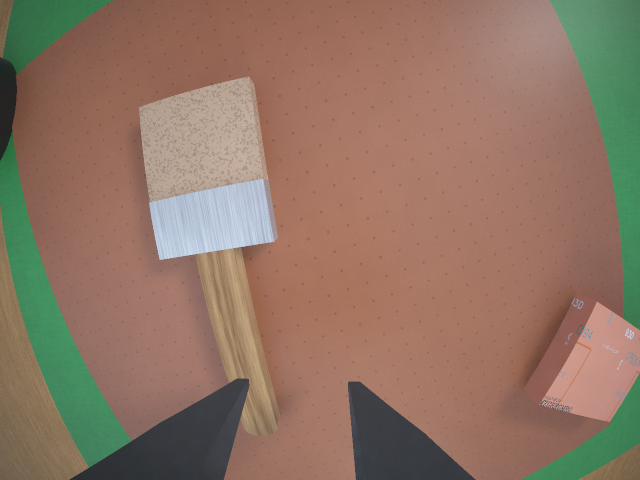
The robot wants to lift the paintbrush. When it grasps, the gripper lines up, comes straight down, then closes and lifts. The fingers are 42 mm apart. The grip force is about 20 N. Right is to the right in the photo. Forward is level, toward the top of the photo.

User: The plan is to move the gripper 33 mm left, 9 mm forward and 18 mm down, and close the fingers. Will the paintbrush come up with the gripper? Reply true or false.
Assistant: true
